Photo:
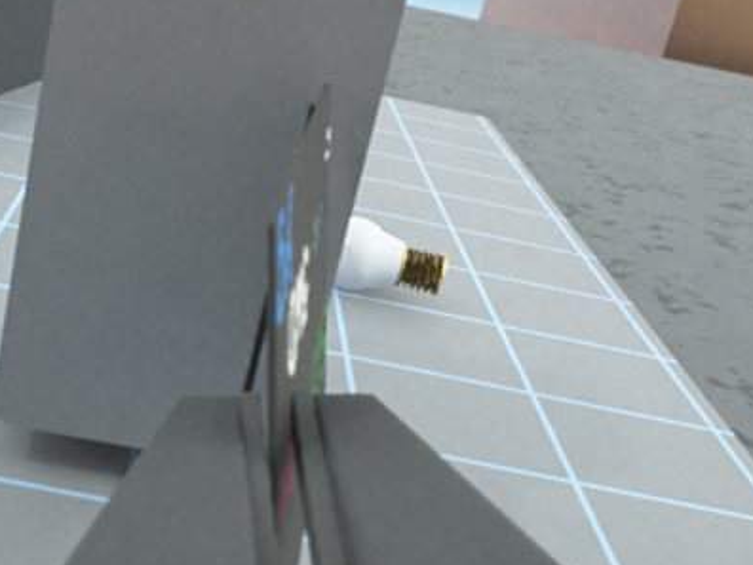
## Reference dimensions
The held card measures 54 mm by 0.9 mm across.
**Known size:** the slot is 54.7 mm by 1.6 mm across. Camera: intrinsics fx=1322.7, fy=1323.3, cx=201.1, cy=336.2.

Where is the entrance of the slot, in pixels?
(277, 268)

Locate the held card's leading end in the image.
(325, 251)

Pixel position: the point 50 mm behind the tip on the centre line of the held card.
(300, 358)

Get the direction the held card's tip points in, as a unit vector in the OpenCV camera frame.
[0.15, -0.33, 0.93]

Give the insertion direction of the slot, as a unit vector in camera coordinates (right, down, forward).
[-0.01, -0.37, 0.93]

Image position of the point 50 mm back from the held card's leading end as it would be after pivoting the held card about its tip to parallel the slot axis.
(362, 375)

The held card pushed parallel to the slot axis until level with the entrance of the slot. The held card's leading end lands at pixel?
(322, 243)

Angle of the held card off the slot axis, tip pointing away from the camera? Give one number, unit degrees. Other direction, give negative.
+5

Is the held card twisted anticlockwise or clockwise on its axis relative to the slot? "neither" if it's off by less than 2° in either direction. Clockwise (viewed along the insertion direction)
Anticlockwise

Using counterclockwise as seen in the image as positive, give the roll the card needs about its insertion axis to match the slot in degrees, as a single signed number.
-13

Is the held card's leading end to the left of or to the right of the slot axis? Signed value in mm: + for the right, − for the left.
+8.2

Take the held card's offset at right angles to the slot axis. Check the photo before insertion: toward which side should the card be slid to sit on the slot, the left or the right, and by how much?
The left, 8.2 mm

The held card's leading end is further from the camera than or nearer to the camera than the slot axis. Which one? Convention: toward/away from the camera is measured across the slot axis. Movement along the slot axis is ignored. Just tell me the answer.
Nearer

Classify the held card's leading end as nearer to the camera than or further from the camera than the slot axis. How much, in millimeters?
Nearer, 2.4 mm

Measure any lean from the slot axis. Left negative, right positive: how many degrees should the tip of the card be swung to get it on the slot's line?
-8°

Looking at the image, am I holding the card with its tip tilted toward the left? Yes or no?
No

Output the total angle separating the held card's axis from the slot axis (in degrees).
9°
